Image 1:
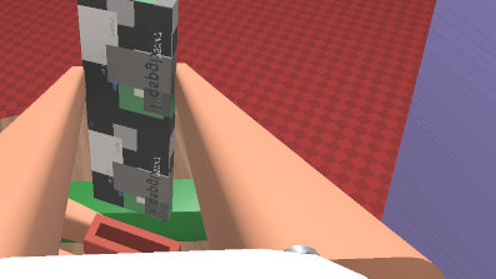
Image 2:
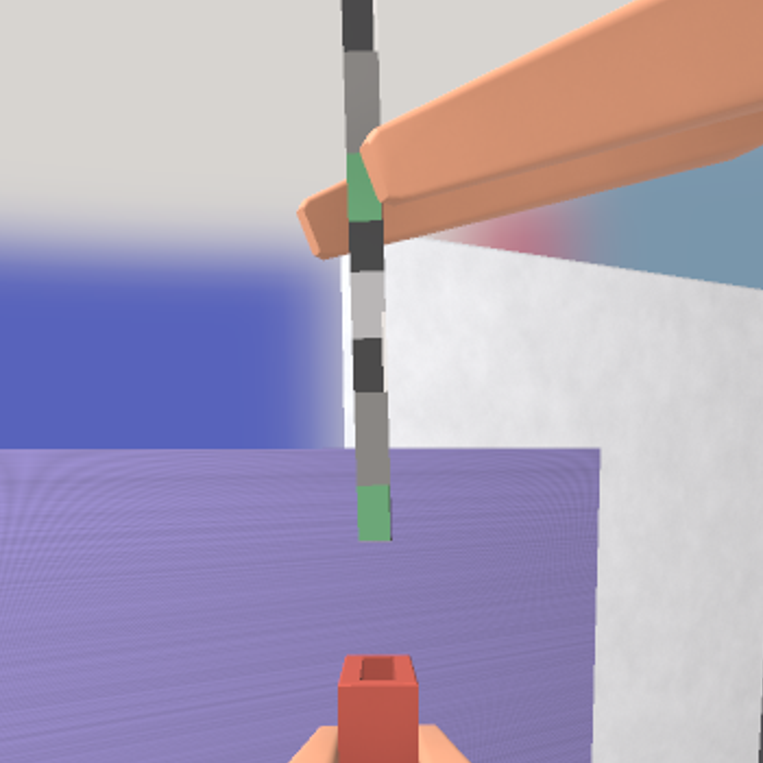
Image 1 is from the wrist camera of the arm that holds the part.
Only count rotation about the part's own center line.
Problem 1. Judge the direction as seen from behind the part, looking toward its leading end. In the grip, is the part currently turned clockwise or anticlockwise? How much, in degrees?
Clockwise, 23°
